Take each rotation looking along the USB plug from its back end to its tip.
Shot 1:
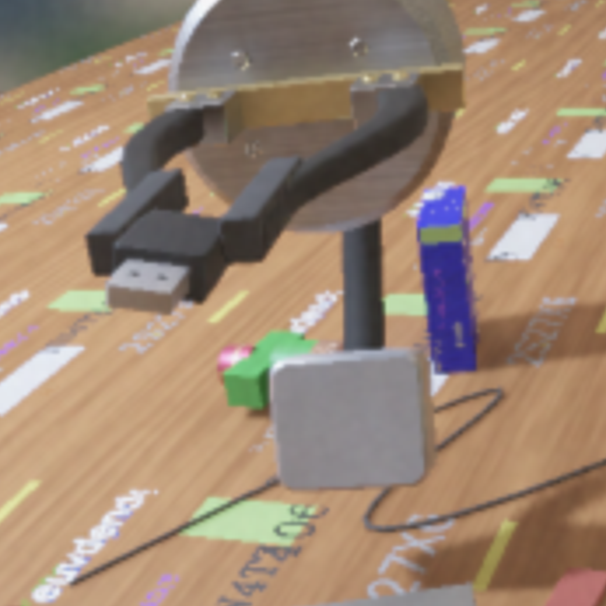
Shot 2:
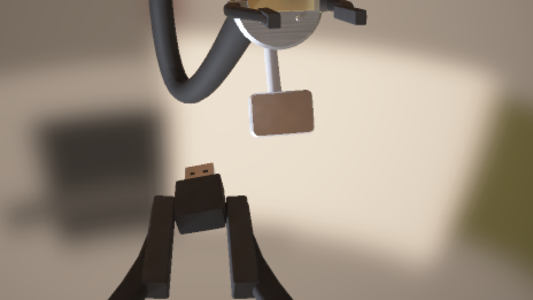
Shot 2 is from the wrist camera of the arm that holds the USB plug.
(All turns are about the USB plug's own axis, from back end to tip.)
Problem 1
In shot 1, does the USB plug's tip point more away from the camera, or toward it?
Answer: Toward

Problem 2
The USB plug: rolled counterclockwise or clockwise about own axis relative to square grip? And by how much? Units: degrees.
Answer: Counterclockwise, 12.9°

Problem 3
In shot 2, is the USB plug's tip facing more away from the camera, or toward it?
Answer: Away
